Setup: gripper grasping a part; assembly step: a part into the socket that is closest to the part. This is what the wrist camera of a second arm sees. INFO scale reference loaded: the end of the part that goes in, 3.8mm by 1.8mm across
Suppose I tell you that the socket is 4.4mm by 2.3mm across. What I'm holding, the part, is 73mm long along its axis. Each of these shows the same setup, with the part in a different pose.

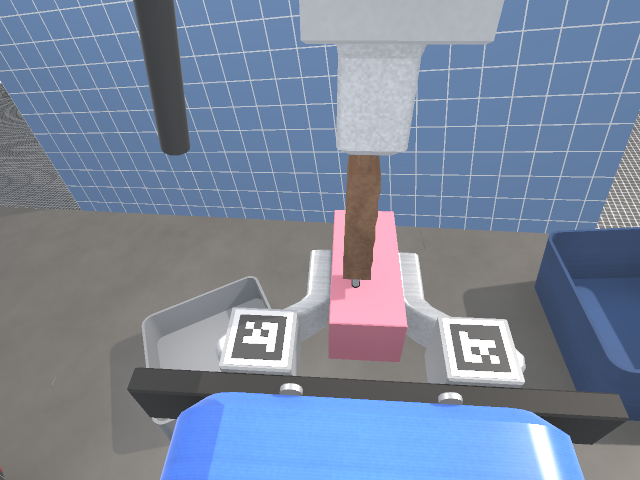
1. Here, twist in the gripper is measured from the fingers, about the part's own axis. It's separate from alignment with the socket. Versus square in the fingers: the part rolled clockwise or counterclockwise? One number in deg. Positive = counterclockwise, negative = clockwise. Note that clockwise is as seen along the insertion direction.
0
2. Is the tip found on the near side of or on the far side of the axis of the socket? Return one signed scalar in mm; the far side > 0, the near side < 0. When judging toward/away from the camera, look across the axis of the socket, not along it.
0.0
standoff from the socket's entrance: 0.1 mm

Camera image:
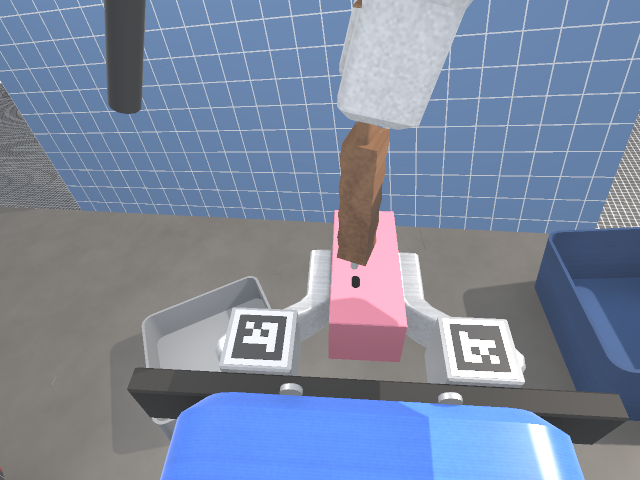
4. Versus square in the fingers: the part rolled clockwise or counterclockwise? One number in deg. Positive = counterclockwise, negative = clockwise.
-20
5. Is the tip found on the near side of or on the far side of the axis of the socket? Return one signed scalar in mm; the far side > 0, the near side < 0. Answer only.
-3.4
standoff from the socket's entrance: 10.3 mm

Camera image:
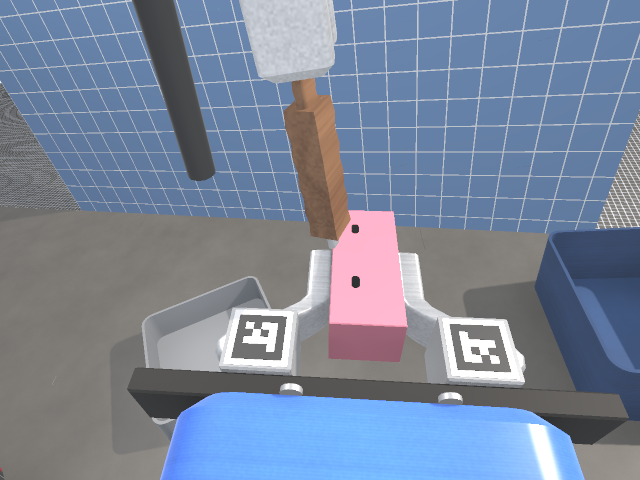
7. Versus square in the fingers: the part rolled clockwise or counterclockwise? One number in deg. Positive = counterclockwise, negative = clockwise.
-22
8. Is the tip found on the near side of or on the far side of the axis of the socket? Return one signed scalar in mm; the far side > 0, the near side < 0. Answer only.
0.1
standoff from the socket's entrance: 13.4 mm

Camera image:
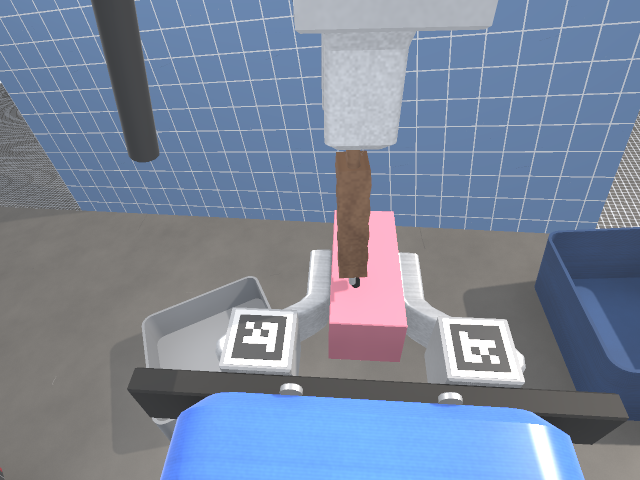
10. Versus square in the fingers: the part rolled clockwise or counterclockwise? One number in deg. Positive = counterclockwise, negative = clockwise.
0
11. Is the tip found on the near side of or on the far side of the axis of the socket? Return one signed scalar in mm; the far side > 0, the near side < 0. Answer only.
-0.8
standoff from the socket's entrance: 1.5 mm
